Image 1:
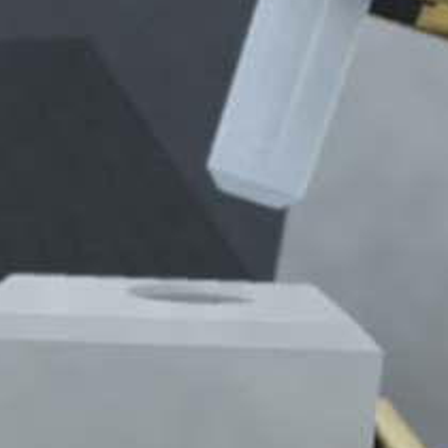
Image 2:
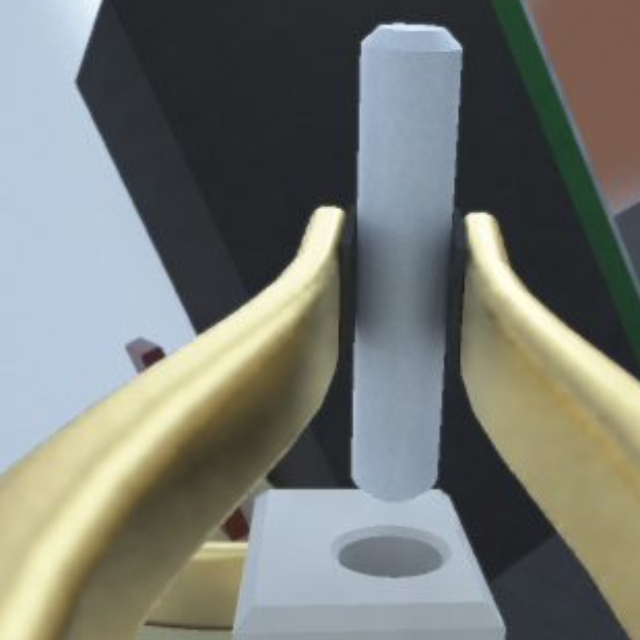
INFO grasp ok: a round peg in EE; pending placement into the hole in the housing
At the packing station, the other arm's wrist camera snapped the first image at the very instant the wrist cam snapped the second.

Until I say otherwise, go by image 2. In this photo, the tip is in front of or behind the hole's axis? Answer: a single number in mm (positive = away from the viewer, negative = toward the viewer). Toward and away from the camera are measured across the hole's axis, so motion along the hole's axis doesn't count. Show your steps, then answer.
Image 2: tip at x=394, y=485, hole at x=390, y=549
Image 1: tip at x=249, y=197, hole at x=197, y=292
Let g be the gap along the axis, d the offset away from image 2's camera, and s the offset to the right in image 2
s ≈ 0.1 mm
In image 2 it looks 8.2 mm out along the axis: 0.92 g + 0.4 d = 8.2
In image 1 it looks 5.6 mm across the axis (right is positive): -1.0 d + 0.07 s = 5.6
Solving: g = 11.3 mm, d = -5.6 mm
=> -5.6
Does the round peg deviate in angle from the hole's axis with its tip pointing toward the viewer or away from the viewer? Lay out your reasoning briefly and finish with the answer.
If it were straight, the round peg would be seen about 70° from end-on
It's seen about 55° from end-on
Its tail end leans 70 - 55 = 15° toward the viewer, so its tip points away from the viewer
=> Away
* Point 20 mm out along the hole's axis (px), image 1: x=205, y=119
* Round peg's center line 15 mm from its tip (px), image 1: x=292, y=66
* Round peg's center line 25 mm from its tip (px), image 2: x=400, y=318
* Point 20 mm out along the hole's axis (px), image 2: x=395, y=412
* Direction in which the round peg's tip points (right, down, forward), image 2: [-0.04, 0.95, 0.32]
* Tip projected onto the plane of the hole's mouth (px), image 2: x=390, y=567
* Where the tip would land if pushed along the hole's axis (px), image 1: x=244, y=295
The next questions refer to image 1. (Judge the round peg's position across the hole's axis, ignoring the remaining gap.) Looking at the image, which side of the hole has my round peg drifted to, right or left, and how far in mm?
Right, 5.6 mm
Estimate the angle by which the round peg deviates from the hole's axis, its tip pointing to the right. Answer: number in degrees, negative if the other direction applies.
-15
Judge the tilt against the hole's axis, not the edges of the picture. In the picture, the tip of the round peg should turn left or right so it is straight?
right
